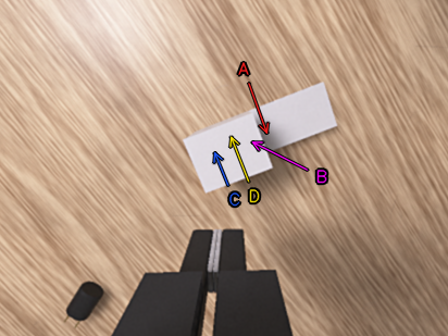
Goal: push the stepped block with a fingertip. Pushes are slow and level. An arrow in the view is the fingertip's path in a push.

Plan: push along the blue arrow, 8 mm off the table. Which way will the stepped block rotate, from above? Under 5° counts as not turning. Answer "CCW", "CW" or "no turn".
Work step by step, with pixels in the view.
The push goes from (228, 185) to (214, 153).
In the view, it goes mostly up.
The center of mass is at (241, 141).
The push's line passes left of the center of mass.
Pushing up, left of the center of mass, turns it clockwise.
Answer: CW
